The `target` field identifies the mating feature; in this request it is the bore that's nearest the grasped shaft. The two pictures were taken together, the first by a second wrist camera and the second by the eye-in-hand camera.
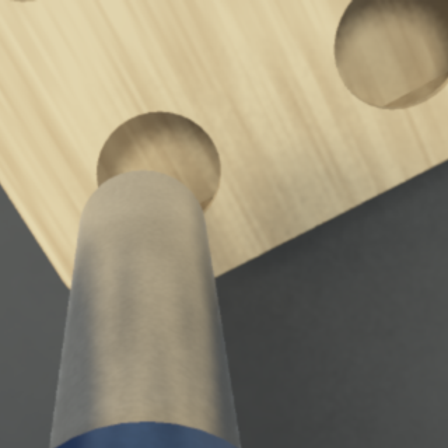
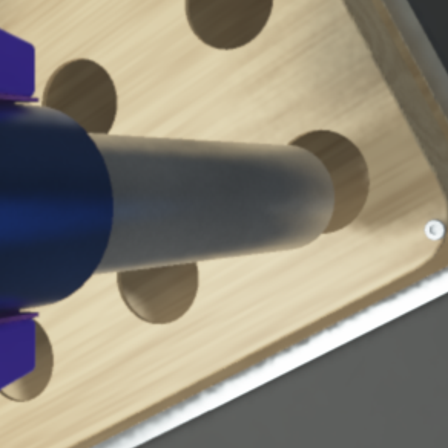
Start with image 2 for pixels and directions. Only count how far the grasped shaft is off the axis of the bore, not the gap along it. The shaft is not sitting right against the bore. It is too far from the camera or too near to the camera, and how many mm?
Too near to the camera, by 2.4 mm.
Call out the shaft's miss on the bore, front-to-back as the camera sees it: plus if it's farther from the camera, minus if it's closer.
-2.4 mm
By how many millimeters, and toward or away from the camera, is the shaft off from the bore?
2.4 mm toward the camera.
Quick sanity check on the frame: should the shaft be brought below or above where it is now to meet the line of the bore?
Above
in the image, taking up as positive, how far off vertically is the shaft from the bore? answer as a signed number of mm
-3.3 mm
